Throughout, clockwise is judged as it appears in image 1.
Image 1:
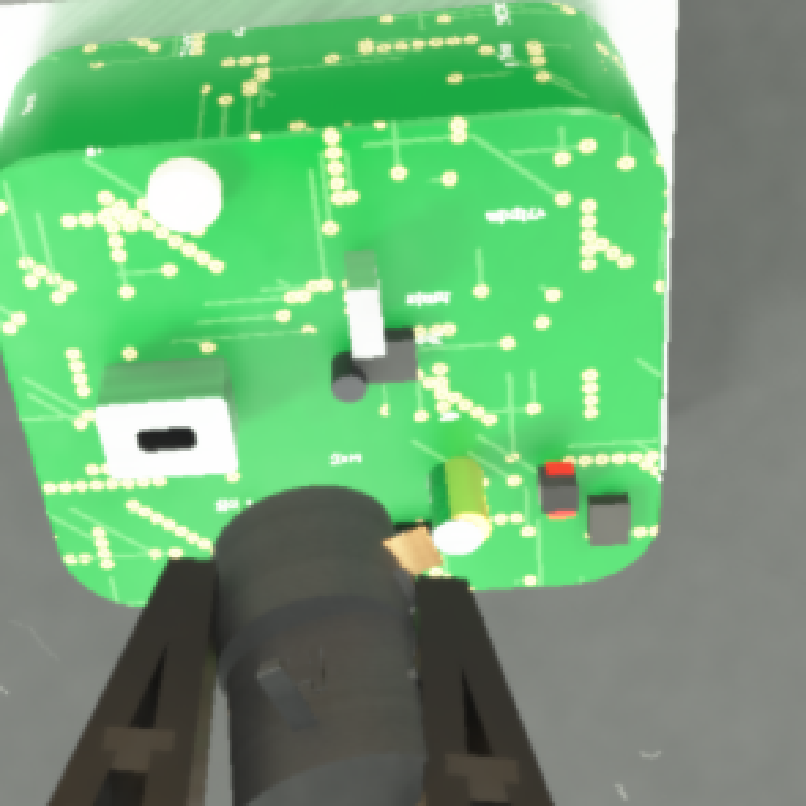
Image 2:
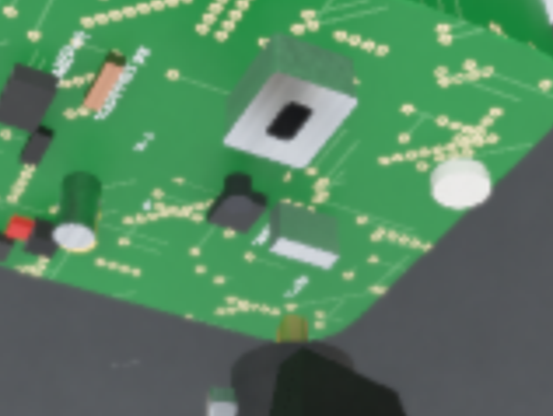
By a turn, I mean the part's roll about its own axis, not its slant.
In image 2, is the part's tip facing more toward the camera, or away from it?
Away
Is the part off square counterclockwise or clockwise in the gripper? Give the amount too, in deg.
Counterclockwise, 25.6 deg
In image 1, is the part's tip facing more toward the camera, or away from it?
Away
